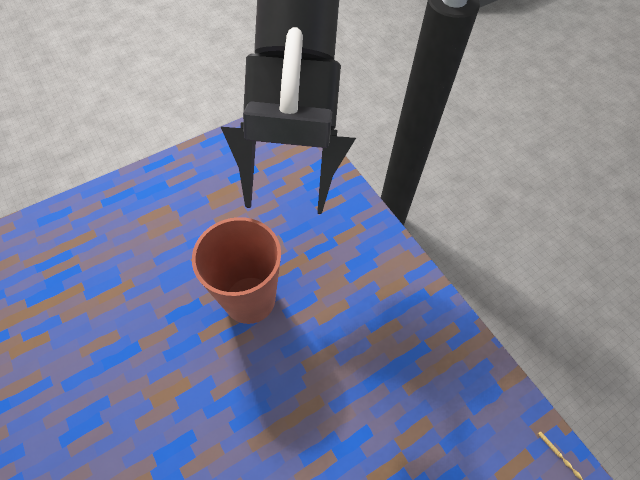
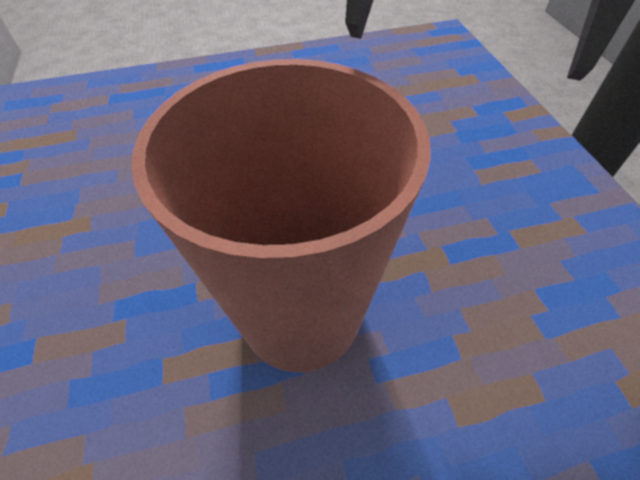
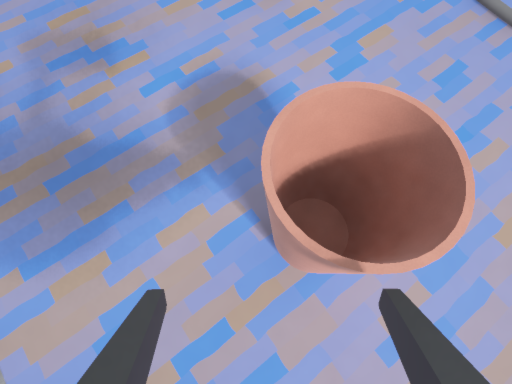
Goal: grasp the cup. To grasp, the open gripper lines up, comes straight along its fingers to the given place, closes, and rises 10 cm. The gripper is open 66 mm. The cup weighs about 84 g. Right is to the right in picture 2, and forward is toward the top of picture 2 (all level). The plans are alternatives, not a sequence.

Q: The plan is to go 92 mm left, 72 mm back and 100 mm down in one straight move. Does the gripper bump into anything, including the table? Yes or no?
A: Yes

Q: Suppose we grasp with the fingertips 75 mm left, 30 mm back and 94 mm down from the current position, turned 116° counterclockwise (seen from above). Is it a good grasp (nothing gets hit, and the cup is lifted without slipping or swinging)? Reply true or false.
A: false
